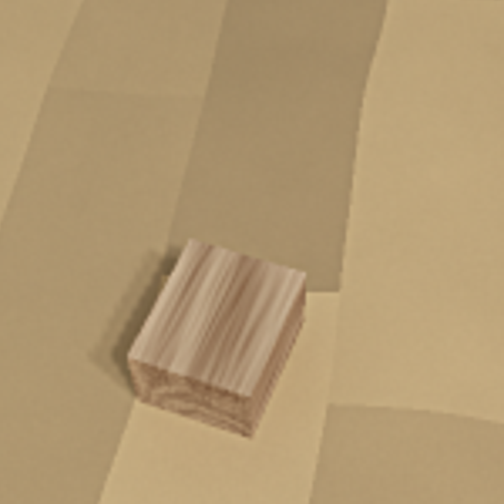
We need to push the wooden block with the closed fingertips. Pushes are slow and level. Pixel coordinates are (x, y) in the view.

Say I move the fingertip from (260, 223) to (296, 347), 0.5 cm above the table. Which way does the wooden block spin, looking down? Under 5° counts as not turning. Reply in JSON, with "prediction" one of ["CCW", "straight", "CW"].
{"prediction": "CW"}

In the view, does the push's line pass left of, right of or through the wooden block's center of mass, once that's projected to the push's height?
Right of it

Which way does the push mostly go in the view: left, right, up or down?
down
